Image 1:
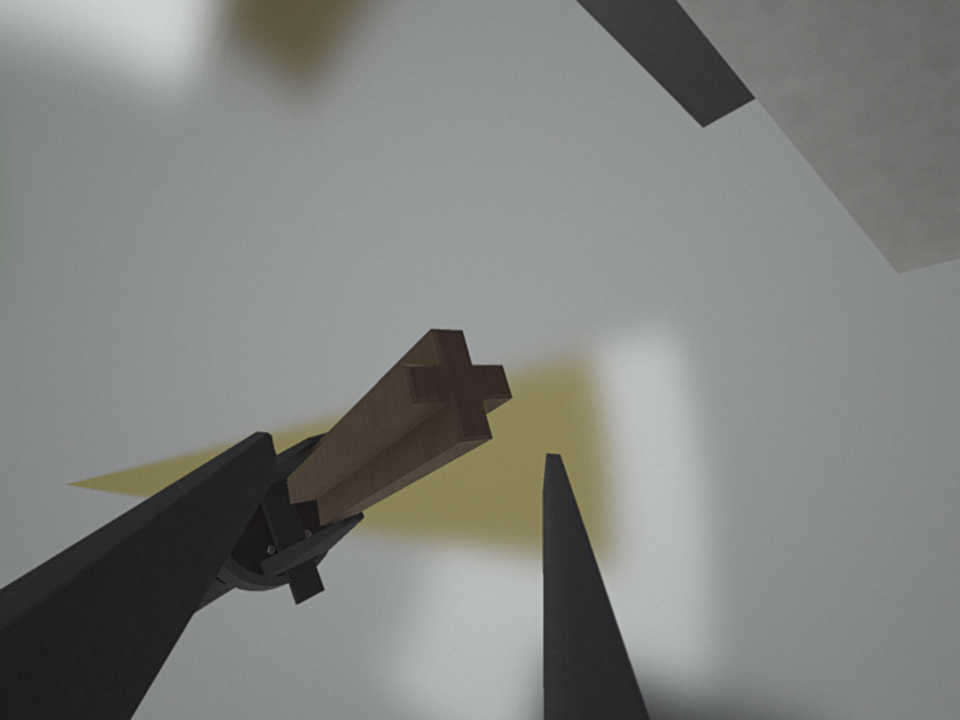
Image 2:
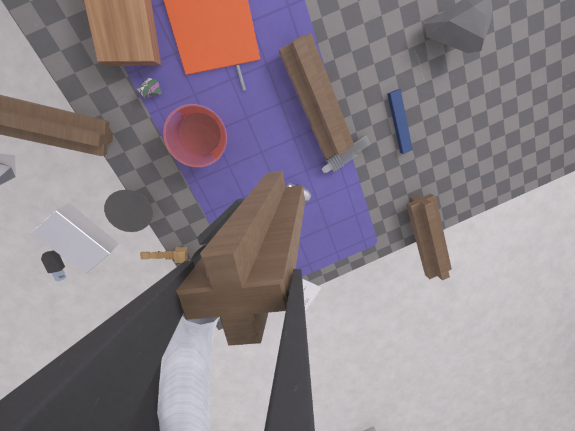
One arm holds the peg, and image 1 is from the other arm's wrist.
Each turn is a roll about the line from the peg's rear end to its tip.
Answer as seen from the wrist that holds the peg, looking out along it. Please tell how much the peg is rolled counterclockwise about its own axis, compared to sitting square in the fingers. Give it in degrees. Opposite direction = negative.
12

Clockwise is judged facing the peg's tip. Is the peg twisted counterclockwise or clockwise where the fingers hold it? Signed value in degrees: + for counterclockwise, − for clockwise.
-12

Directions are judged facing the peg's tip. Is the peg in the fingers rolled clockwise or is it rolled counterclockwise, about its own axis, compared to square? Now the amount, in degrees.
clockwise, 12°
